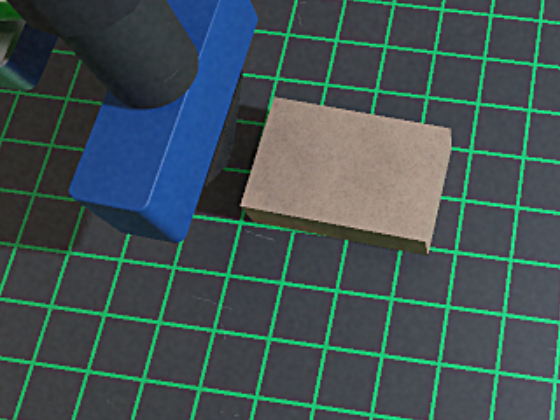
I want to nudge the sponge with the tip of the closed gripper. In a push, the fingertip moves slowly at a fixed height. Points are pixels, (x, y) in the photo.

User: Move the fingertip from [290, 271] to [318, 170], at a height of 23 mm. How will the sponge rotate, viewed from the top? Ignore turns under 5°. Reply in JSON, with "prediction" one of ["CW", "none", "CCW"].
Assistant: {"prediction": "CW"}
